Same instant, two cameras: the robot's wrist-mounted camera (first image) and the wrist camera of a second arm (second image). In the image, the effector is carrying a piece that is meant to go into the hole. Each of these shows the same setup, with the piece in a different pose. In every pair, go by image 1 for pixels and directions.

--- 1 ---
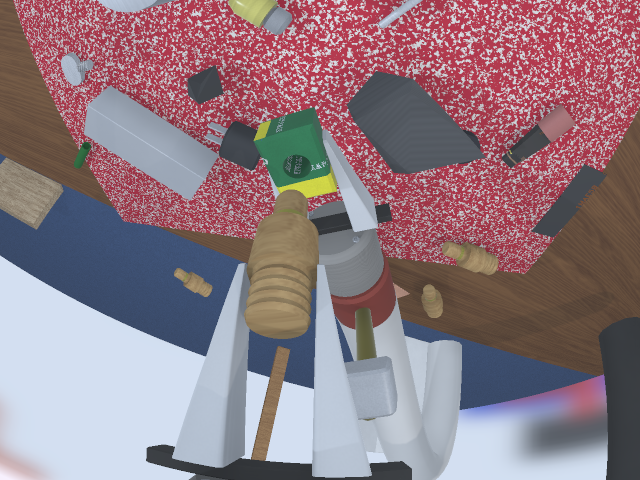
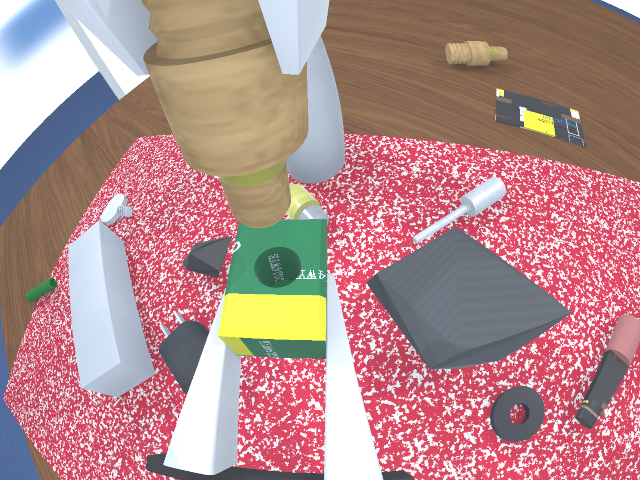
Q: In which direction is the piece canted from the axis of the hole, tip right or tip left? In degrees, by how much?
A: 0°
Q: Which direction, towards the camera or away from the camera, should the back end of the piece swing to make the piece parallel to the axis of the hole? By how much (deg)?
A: 0°
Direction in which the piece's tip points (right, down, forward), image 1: [0.02, -0.72, 0.69]

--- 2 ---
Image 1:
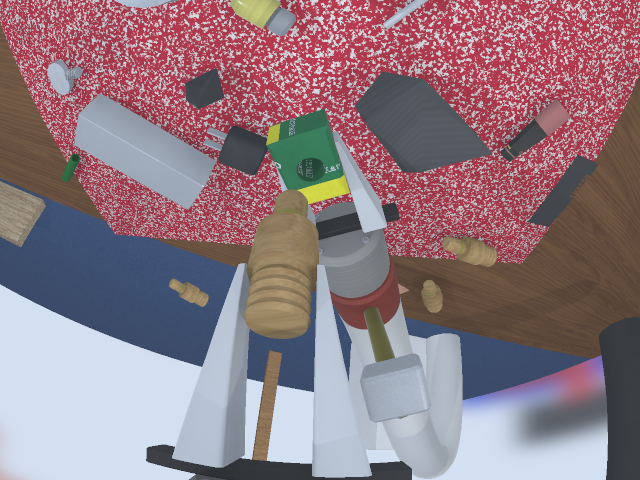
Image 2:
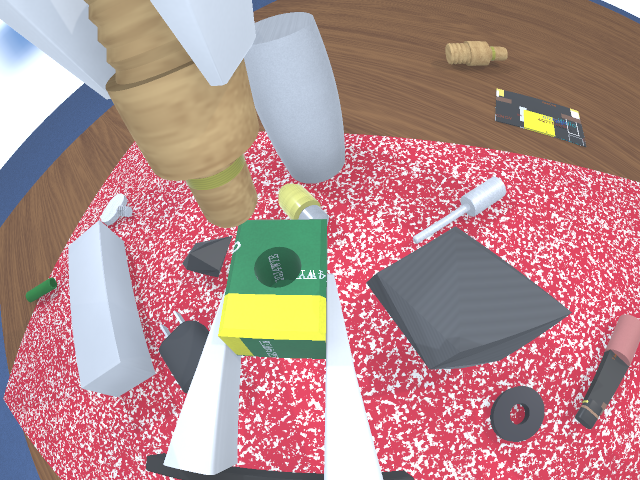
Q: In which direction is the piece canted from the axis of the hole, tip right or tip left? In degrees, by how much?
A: Right, 4°
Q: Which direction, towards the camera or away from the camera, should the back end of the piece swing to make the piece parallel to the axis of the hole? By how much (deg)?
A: 0°
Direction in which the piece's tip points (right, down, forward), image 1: [0.02, -0.72, 0.69]
